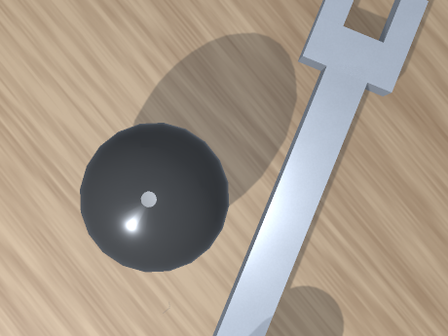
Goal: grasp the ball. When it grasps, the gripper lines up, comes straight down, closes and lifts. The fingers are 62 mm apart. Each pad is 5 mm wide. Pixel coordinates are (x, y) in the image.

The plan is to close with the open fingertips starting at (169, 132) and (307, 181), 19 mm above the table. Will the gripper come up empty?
Yes
